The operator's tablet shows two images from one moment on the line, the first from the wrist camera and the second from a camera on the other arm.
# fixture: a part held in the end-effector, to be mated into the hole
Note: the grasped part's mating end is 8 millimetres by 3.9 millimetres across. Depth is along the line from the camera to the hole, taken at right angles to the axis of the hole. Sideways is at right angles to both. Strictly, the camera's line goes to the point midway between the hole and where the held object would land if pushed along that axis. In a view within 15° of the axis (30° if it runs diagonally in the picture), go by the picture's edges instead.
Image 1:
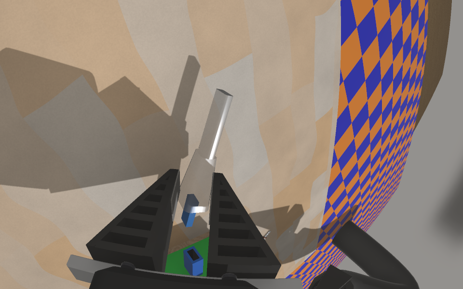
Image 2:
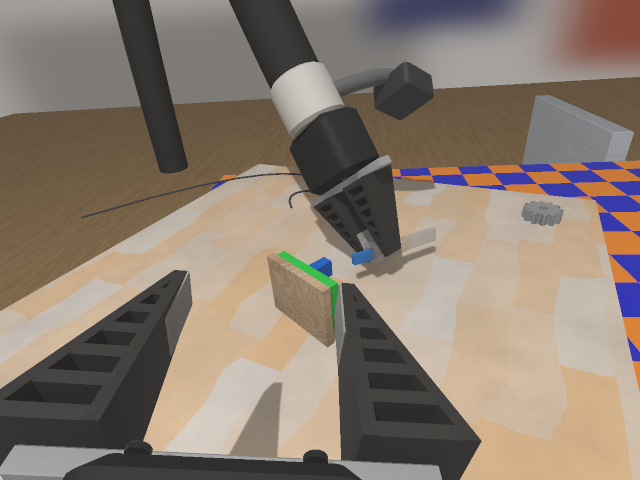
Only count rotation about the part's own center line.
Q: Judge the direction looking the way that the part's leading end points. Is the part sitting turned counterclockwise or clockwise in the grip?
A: Counterclockwise

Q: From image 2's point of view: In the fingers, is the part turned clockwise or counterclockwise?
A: Clockwise

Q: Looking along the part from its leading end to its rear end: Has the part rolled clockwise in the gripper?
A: Yes

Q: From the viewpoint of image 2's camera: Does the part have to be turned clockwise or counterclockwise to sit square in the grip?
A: Counterclockwise
